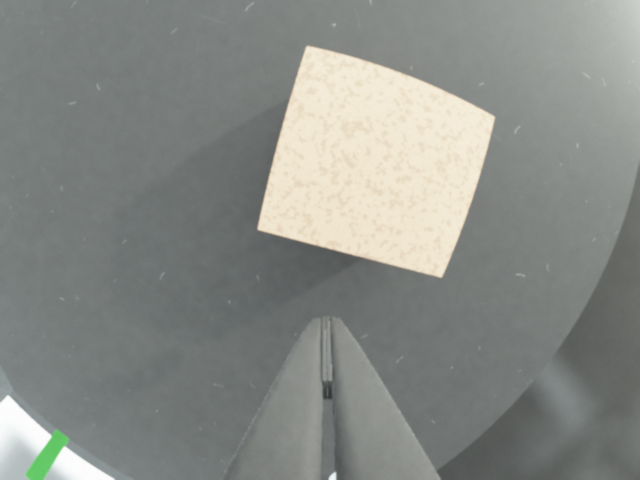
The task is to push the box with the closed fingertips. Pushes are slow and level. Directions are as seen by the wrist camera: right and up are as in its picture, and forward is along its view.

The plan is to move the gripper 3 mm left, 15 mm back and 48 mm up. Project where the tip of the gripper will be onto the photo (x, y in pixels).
(318, 190)

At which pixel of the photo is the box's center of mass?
(369, 163)

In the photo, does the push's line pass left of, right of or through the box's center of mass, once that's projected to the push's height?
Left of it

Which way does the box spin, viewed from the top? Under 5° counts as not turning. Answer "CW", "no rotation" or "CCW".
CW

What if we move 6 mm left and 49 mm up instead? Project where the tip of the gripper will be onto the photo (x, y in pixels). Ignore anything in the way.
(309, 196)

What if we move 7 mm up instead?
(326, 307)

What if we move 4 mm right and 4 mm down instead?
(336, 336)

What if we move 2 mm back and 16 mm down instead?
(325, 365)

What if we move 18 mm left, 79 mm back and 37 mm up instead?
(141, 184)
